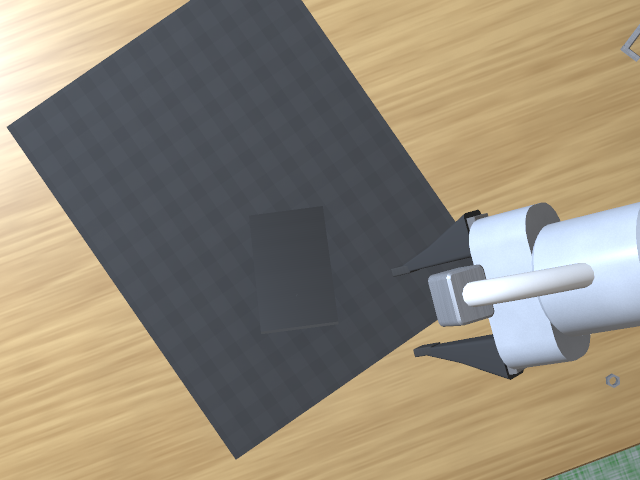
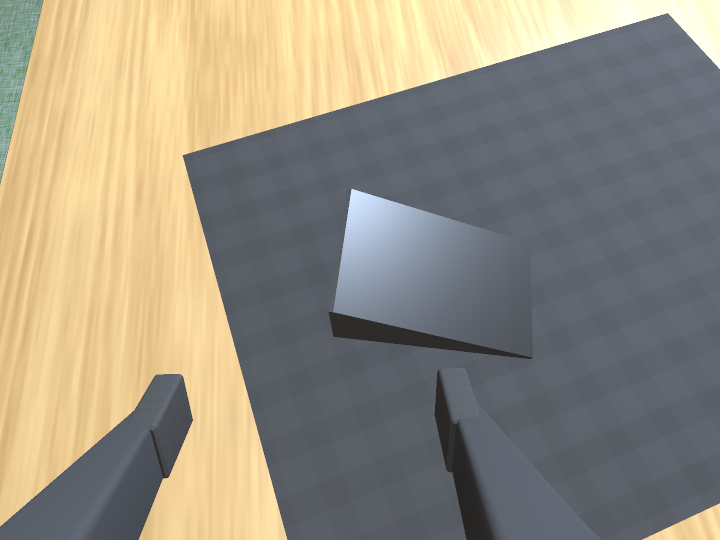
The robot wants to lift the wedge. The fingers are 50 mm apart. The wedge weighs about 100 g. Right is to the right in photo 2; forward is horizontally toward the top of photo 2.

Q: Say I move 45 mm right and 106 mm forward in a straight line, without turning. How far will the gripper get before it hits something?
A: All the way
